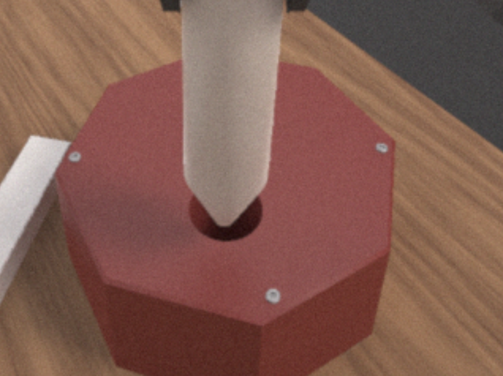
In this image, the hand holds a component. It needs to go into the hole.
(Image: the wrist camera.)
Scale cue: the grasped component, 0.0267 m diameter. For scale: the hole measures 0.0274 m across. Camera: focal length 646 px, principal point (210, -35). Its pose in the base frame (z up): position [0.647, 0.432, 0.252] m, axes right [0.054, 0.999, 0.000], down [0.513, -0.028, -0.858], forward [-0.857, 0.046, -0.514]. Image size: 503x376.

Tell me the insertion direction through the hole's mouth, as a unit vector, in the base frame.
[0.00, 0.00, -1.00]
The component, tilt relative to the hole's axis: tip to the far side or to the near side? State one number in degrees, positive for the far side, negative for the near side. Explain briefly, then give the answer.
Tip at (224, 217)
50 mm back along its center line: (228, 110)
If it were straight, that would be at (226, 107)
The difference has a component of 3.2 px to the near side
At about 2.37 px/mm, that's 3.2 / 2.37 = 1.4 mm
Its top leans asin(1.4 / 50) = 2° that way, so its tip points to the far side
So: 2
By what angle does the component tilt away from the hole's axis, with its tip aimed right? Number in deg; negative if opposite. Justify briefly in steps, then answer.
Tip at (224, 217)
50 mm back along its center line: (228, 110)
If it were straight, that would be at (226, 107)
The difference has a component of 2.1 px right
At about 3.37 px/mm, that's 2.1 / 3.37 = 0.6 mm
Its top leans asin(0.6 / 50) = 1° that way, so its tip points left
So: -1
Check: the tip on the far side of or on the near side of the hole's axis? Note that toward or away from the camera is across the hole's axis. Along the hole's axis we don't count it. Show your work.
Tip at (224, 217), hole at (225, 208)
Gap along the axis ≈ 13.4 mm
Pushed straight in, it lands at (223, 242)
Its miss has a component of 33.9 px to the near side
Scale that way ≈ 2.4 px/mm
Offset = 33.9 / 2.4 = 14.1 mm
So: Near side
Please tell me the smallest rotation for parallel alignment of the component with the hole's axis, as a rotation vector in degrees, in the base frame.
[1, -2, 0]
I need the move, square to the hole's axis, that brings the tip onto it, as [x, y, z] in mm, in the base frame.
[-14.1, 1.7, 0.0]
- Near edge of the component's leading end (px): (224, 226)
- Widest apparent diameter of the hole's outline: 74 px
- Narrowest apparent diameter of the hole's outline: 62 px
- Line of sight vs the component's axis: 36 degrees
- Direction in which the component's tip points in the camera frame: [-0.01, 0.84, 0.54]
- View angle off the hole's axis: 38 degrees
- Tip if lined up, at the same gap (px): (226, 183)
